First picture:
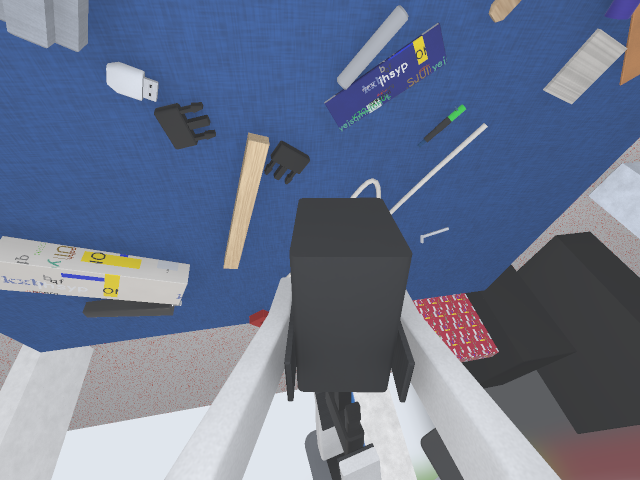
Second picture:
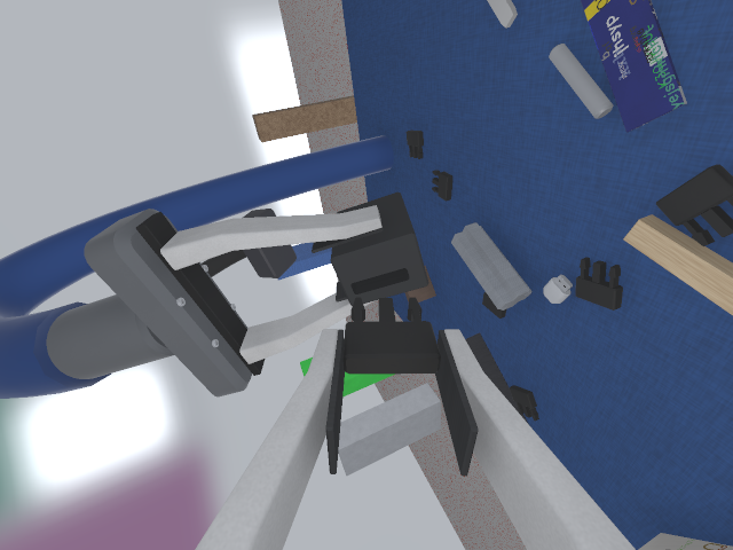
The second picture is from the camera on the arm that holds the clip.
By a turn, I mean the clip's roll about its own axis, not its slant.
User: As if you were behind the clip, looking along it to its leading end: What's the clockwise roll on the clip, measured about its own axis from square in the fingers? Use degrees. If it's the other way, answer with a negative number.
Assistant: 0

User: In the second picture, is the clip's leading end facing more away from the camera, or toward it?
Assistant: away

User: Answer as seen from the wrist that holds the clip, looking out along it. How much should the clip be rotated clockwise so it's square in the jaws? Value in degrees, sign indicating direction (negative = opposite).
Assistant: 0
